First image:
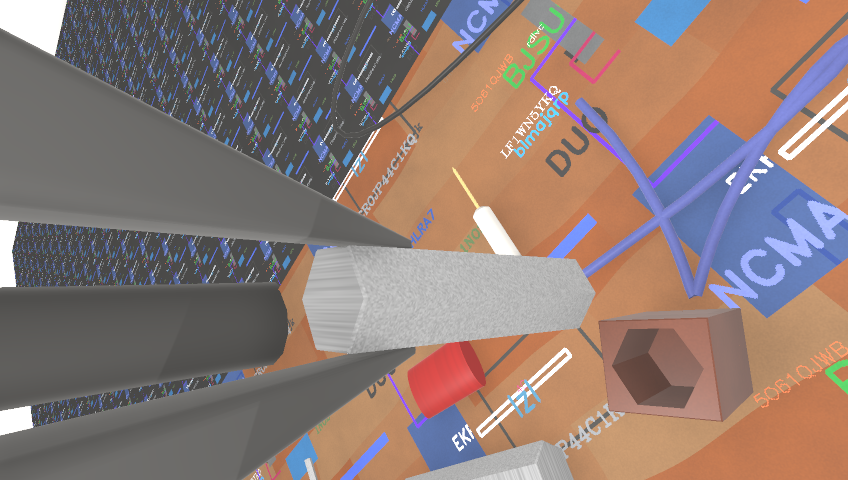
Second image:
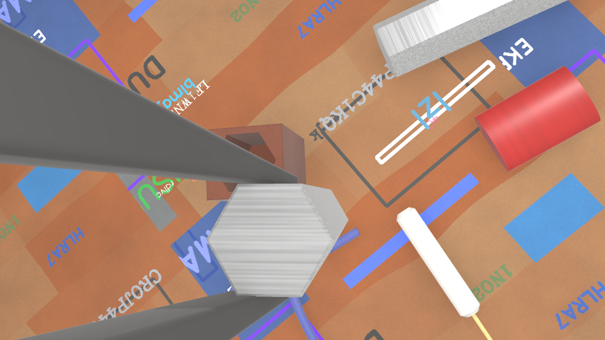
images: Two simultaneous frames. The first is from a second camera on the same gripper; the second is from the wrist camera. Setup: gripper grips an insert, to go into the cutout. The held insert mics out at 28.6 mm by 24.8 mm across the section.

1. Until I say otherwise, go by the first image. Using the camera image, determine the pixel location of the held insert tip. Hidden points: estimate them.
(561, 293)
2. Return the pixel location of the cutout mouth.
(655, 367)
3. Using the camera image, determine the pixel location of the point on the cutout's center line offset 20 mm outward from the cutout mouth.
(632, 377)
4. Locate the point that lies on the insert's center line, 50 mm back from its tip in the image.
(470, 295)
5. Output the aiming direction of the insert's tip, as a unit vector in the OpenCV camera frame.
[0.74, 0.06, 0.67]
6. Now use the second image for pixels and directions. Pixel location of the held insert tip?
(314, 219)
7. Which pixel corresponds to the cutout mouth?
(243, 162)
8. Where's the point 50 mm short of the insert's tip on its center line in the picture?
(298, 226)
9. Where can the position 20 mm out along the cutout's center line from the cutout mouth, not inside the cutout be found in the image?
(227, 157)
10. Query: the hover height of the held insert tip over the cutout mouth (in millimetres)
1 mm
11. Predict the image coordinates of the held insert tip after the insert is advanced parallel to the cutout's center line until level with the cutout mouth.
(314, 219)
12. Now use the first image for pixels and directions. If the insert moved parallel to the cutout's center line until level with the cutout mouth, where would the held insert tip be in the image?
(562, 293)
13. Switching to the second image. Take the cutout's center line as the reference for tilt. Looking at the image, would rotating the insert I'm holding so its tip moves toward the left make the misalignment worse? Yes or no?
Yes
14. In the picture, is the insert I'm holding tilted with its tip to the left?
Yes
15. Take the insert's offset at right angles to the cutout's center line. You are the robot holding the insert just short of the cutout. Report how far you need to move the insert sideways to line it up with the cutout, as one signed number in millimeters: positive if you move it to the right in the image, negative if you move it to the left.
-31 mm
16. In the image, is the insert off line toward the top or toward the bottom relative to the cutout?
Toward the bottom
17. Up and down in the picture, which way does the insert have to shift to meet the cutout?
Up
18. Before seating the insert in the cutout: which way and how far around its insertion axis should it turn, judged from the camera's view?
counterclockwise 3°
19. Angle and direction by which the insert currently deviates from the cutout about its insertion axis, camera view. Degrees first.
3° clockwise
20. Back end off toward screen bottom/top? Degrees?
Toward screen bottom, 2°
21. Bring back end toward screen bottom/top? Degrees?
Toward screen top, 2°
